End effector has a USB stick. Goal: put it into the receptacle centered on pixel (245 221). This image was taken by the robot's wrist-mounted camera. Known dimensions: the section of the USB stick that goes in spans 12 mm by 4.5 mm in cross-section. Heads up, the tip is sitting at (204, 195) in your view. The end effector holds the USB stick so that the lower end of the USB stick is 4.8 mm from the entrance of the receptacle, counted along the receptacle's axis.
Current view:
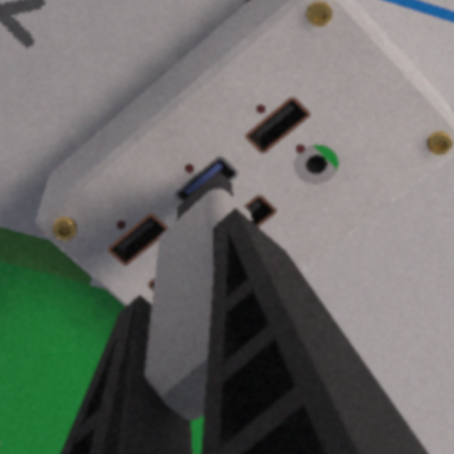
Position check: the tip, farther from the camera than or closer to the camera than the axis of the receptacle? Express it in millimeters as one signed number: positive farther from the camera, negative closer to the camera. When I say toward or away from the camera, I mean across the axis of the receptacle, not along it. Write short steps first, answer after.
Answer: Tip at (204, 195), receptacle at (245, 221)
Gap along the axis ≈ 4.8 mm
Pushed straight in, it lands at (204, 183)
Its miss has a component of 40.8 px closer to the camera
Scale that way ≈ 4.14 px/mm
Offset = 40.8 / 4.14 = 9.9 mm
So: -9.9

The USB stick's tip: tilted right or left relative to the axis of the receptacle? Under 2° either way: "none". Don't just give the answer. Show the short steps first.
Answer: Tip at (204, 195)
50 mm back along its center line: (202, 372)
If it were straight, that would be at (211, 375)
The difference has a component of 8.0 px left
At about 6.81 px/mm, that's 8.0 / 6.81 = 1.2 mm
Its back end leans asin(1.2 / 50) = 1° that way, so its tip points right
So: none

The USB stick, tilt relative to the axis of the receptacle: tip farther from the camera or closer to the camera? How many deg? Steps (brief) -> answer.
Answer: Tip at (204, 195)
50 mm back along its center line: (202, 372)
If it were straight, that would be at (211, 375)
The difference has a component of 3.2 px closer to the camera
At about 5.53 px/mm, that's 3.2 / 5.53 = 0.6 mm
Its back end leans asin(0.6 / 50) = 1° that way, so its tip points farther from the camera
So: 1° farther

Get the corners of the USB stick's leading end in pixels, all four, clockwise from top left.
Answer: (176, 207), (217, 169), (233, 183), (192, 220)

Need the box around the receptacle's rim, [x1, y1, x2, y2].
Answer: [216, 196, 274, 245]

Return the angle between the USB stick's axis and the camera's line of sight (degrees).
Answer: 30

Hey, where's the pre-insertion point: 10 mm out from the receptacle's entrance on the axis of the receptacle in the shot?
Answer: (248, 248)

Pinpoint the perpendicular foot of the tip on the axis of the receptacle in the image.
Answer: (246, 234)

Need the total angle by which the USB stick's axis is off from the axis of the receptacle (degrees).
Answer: 2
